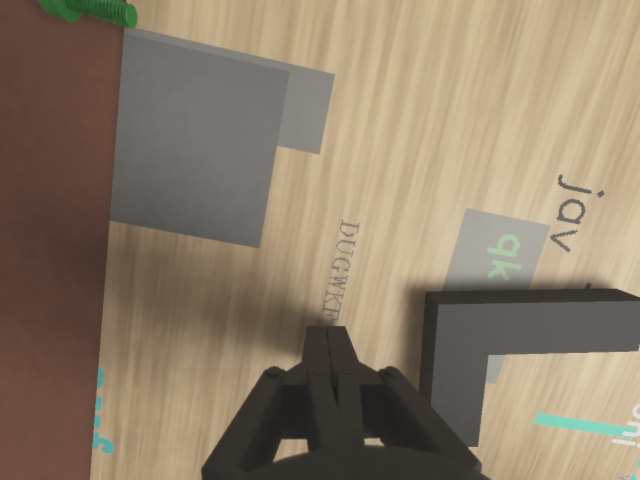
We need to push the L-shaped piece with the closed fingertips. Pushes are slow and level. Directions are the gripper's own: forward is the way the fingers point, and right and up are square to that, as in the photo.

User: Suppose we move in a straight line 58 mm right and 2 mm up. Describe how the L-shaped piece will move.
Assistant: It slides along with almost no turn.

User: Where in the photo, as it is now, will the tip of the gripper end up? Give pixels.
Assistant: (447, 342)

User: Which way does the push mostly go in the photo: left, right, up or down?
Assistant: right

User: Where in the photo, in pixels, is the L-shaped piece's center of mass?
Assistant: (501, 345)
